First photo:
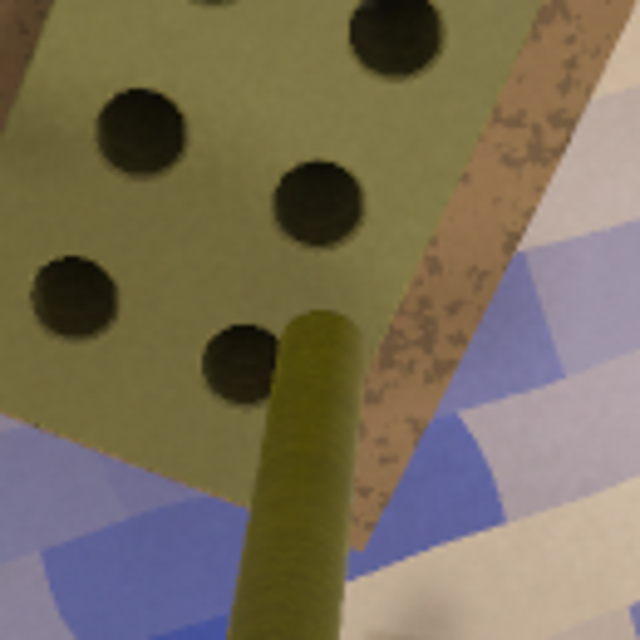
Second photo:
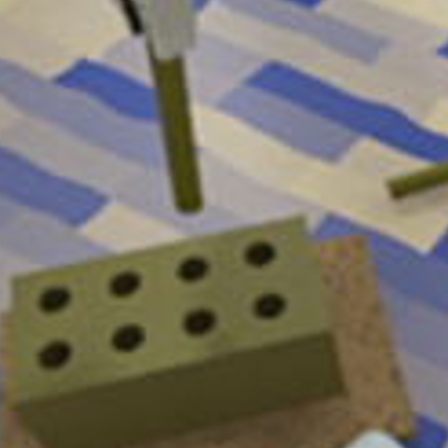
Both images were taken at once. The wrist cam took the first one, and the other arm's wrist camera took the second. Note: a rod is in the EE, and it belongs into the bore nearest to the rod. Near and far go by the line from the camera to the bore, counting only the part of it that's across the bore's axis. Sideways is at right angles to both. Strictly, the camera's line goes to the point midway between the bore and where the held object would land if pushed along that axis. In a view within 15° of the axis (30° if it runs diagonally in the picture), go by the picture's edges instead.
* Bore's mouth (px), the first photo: (317, 205)
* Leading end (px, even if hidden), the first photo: (323, 346)
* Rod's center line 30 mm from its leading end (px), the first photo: (296, 542)
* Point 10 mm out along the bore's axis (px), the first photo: (319, 237)
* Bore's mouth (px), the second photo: (192, 268)
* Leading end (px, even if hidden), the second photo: (189, 205)
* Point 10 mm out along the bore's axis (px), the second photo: (183, 246)
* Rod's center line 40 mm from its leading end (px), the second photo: (171, 93)
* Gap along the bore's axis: 2.33 cm
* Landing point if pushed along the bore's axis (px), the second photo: (209, 258)
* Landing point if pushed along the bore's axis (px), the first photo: (319, 259)
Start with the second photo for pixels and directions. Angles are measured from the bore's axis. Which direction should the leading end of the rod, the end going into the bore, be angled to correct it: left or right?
right
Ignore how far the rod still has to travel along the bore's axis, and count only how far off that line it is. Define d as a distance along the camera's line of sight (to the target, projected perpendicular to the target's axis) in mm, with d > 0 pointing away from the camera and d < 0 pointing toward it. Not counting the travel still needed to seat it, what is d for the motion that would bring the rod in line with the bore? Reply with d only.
-1.5
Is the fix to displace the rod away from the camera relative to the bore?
No
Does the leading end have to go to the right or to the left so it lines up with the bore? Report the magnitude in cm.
Left, 0.57 cm
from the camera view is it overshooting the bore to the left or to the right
to the right
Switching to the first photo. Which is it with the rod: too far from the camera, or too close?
Too far from the camera, 5.9 mm.
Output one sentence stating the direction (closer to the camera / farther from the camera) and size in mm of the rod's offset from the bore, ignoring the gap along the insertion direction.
The rod is 5.9 mm farther from the camera.
